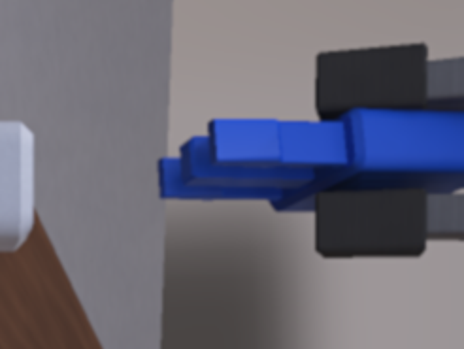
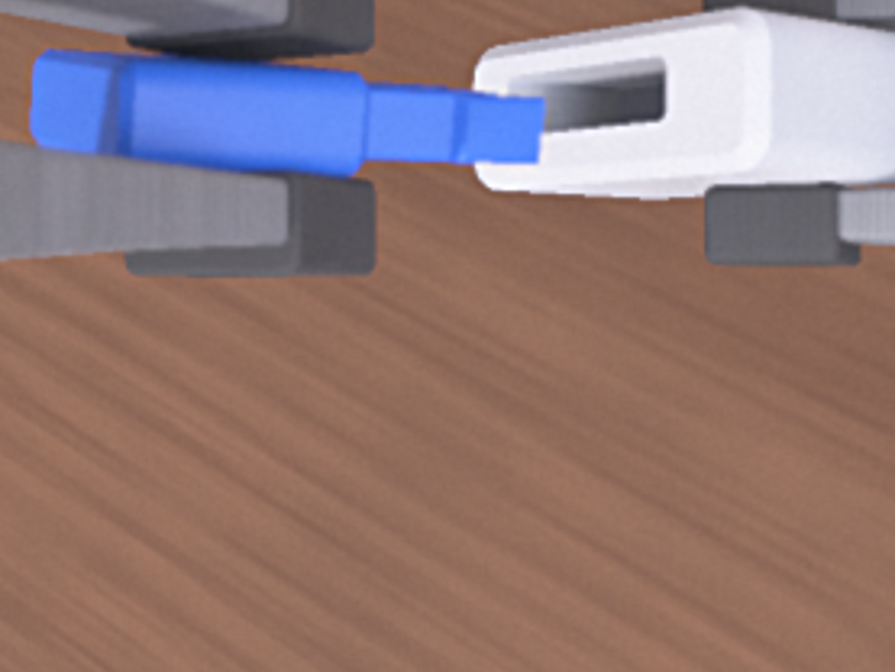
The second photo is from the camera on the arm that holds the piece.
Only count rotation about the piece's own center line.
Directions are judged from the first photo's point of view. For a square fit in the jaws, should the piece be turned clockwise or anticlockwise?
Clockwise
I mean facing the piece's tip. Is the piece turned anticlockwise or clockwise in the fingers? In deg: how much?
10 degrees anticlockwise
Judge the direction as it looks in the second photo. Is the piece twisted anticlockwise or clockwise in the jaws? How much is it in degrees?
10 degrees clockwise
